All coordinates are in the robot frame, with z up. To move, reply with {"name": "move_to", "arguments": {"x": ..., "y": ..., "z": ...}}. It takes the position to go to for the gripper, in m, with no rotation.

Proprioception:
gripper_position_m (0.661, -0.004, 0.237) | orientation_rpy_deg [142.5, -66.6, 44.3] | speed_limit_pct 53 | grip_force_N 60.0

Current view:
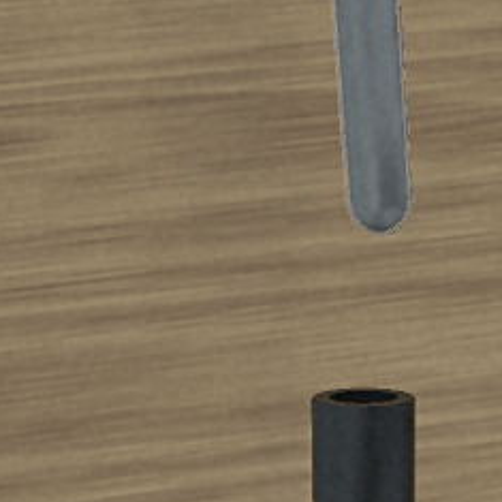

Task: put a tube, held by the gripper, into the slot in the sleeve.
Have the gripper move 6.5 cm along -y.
{"name": "move_to", "arguments": {"x": 0.661, "y": -0.069, "z": 0.237}}
